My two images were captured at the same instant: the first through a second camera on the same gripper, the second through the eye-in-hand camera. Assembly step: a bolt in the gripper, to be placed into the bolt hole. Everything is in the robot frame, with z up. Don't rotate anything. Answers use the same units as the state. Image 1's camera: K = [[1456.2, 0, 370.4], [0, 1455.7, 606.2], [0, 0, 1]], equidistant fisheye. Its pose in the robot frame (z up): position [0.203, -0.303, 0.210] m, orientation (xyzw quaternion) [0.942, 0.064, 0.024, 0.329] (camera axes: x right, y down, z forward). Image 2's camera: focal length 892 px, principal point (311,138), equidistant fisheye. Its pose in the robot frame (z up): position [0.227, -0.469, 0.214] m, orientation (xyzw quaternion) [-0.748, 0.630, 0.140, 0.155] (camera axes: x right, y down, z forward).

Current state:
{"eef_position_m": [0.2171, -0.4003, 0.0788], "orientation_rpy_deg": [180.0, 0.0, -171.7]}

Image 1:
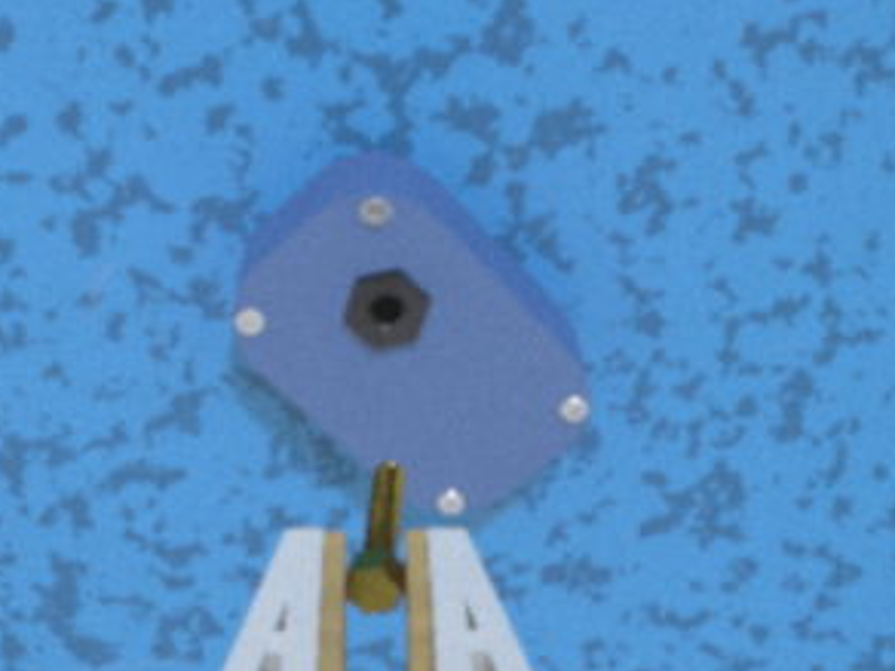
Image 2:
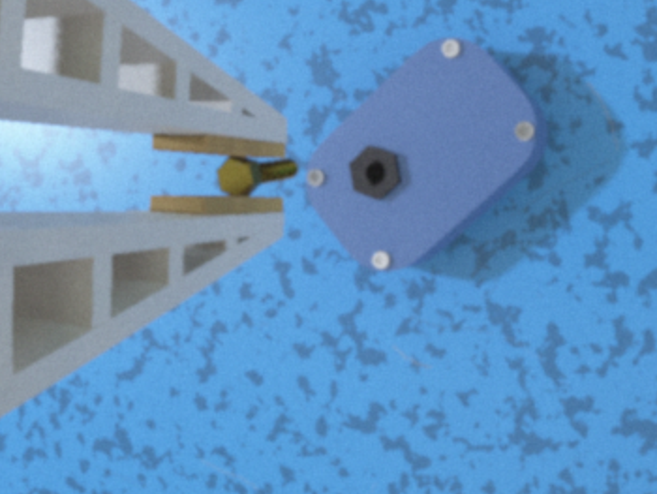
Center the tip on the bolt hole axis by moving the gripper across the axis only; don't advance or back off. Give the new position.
[0.2174, -0.4010, 0.0788]

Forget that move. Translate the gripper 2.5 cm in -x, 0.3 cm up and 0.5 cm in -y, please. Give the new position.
[0.1921, -0.4053, 0.0818]

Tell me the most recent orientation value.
[180.0, 0.0, -171.7]
